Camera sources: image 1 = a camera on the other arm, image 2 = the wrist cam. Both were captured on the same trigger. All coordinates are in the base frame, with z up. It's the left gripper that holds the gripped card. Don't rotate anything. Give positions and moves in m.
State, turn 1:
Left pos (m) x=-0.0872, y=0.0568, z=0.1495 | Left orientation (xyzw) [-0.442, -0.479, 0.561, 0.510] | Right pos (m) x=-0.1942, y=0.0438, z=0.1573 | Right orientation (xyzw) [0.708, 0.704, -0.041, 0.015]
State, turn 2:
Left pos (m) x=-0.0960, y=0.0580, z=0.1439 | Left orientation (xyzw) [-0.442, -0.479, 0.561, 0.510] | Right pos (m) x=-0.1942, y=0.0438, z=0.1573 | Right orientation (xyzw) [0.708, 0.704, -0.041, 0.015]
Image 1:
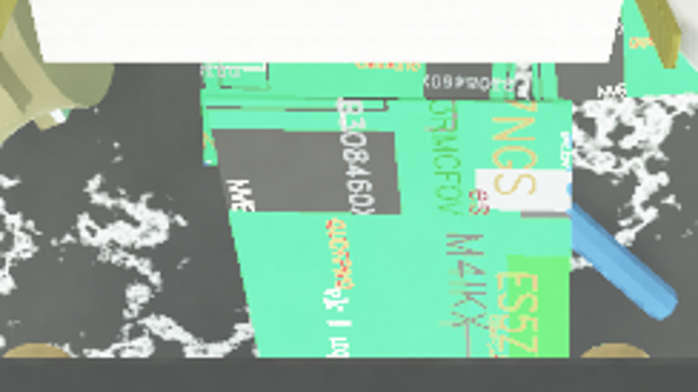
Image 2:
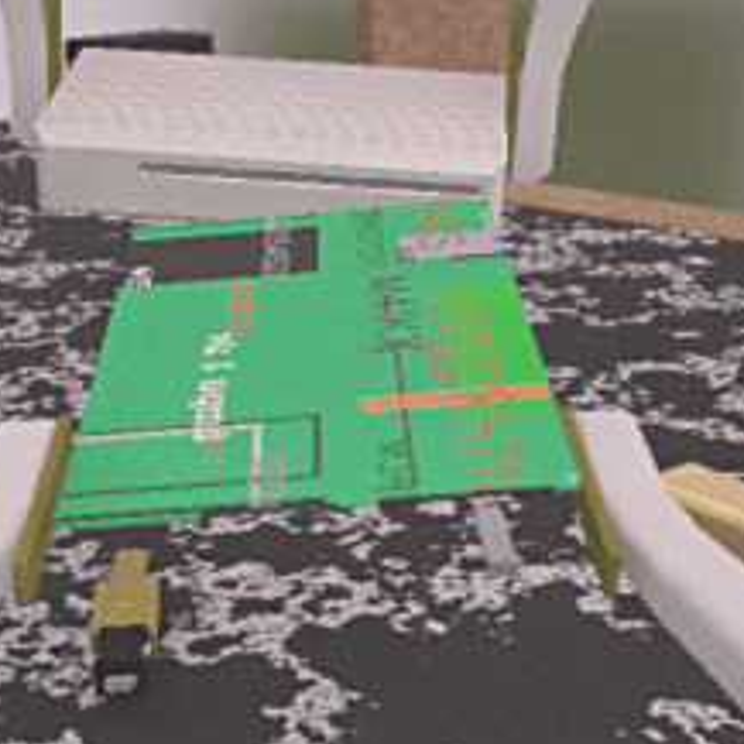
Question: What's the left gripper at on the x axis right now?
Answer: -0.0960 m
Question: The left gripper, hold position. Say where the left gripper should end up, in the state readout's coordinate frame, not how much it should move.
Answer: x=-0.0960, y=0.0580, z=0.1439
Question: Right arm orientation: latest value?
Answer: [0.708, 0.704, -0.041, 0.015]
